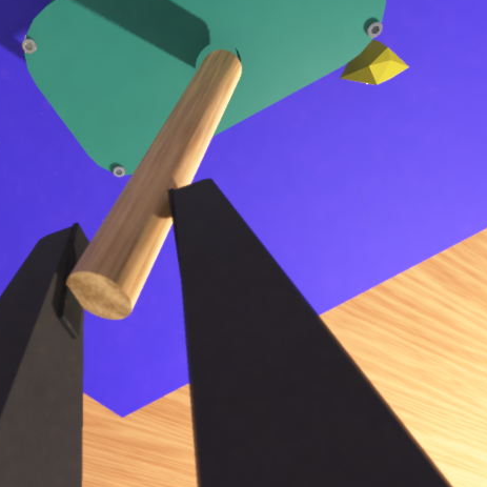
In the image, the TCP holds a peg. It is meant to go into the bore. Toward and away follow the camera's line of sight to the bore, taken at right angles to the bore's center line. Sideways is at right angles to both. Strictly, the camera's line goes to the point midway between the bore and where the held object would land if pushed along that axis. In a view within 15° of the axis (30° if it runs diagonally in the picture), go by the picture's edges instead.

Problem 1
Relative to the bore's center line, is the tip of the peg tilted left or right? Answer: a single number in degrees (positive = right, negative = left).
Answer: 23

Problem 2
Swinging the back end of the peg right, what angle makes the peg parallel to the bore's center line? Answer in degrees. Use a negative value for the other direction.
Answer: 23

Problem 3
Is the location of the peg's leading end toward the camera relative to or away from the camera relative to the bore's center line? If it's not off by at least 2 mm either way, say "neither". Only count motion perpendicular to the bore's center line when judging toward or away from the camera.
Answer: neither

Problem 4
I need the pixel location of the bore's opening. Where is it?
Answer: [218, 65]

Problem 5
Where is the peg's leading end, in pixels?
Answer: [221, 69]

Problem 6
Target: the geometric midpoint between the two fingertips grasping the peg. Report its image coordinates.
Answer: [127, 216]

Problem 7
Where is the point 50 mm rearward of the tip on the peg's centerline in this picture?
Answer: [165, 172]

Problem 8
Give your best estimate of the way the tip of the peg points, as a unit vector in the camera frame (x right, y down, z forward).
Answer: [0.37, -0.65, 0.67]

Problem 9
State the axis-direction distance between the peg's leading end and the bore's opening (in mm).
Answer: 5 mm

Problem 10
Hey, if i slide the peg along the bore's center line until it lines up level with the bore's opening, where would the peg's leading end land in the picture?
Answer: [218, 64]

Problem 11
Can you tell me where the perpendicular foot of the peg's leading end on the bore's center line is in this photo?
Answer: [221, 70]

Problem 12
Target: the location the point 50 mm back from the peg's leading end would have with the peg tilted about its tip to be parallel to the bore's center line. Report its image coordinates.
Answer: [267, 147]
